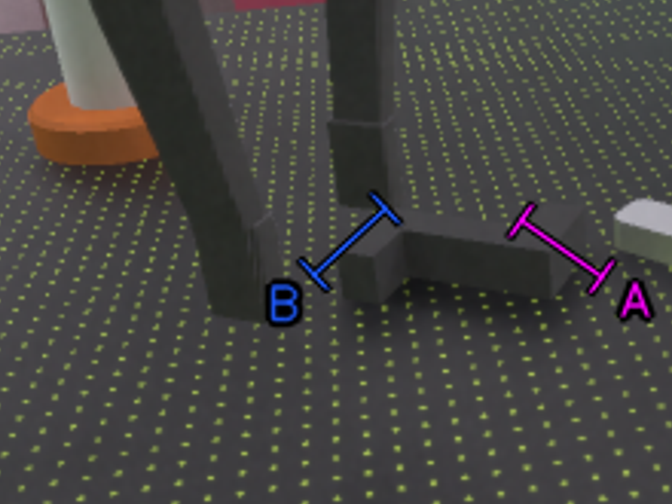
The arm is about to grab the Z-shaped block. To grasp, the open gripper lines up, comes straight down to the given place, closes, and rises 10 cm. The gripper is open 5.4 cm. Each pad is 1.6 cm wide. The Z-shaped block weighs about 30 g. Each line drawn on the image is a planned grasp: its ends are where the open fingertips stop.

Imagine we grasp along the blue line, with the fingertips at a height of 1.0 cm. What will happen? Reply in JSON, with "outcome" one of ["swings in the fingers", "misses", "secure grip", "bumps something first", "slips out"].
{"outcome": "slips out"}
